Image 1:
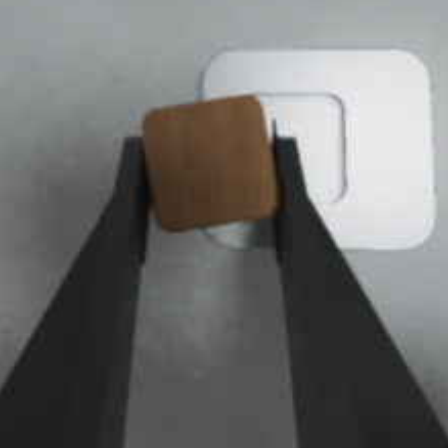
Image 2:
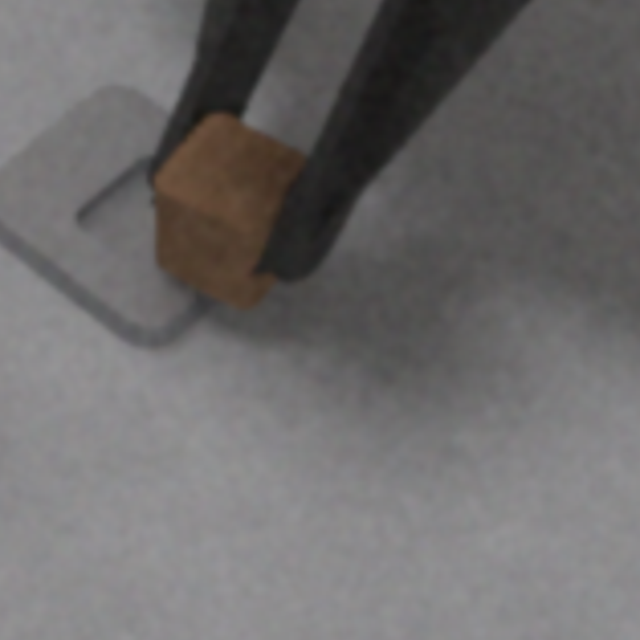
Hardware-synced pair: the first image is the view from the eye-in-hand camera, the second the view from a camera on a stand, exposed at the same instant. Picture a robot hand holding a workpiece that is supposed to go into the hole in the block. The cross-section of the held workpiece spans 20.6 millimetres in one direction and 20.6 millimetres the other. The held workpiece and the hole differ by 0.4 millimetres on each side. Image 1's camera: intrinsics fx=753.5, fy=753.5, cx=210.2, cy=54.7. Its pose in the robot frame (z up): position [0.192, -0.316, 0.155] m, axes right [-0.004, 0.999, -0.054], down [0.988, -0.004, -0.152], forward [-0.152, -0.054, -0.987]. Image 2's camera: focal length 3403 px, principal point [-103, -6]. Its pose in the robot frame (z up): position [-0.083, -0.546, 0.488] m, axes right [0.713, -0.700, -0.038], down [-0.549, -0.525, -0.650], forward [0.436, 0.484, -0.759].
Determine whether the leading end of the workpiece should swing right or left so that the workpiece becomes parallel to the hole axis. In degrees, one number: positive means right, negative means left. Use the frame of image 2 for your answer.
-2
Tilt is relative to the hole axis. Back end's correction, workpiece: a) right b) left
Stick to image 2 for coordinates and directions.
a
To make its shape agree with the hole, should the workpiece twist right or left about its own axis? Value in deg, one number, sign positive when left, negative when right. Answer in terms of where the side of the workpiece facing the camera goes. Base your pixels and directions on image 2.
9
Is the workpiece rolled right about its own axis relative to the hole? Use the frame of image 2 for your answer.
yes
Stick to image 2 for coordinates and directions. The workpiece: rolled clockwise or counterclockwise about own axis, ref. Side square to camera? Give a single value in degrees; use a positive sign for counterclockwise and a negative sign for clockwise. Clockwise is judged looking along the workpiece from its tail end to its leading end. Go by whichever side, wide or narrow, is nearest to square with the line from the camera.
-32
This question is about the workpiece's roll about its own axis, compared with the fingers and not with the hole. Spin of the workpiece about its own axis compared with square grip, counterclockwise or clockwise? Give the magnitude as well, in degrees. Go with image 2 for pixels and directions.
counterclockwise, 9 degrees
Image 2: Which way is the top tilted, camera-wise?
Away from the camera.
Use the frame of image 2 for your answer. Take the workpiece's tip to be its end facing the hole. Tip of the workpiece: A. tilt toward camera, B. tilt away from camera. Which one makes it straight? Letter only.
B
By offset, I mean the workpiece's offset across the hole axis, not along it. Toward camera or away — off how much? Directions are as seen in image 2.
8.0 mm toward the camera.
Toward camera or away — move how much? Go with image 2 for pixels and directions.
8.0 mm away from the camera.
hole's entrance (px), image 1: [291, 147]
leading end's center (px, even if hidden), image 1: [210, 161]
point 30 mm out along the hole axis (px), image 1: [301, 141]
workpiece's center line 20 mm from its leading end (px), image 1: [209, 162]
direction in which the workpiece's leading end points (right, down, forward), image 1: [0.00, 0.13, 0.99]
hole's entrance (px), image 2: [153, 216]
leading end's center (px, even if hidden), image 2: [230, 252]
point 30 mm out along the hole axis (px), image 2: [156, 110]
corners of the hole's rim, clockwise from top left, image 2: [67, 218], [149, 149], [239, 215], [156, 287]
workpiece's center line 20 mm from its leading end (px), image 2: [231, 178]
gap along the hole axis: 1.5 mm
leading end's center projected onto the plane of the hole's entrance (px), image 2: [230, 257]
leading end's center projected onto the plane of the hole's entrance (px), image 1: [210, 161]
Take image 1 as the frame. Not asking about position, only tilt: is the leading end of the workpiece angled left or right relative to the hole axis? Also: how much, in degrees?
left, 3 degrees
